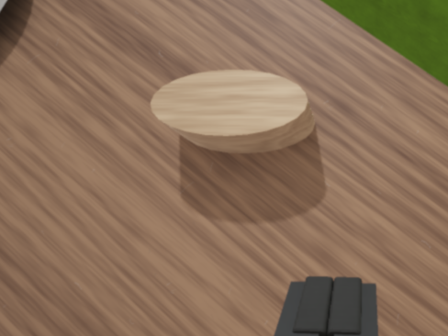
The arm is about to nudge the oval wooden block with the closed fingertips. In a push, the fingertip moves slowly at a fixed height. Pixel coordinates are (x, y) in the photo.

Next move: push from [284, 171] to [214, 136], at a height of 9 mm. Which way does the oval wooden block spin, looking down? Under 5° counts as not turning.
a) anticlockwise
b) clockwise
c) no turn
b
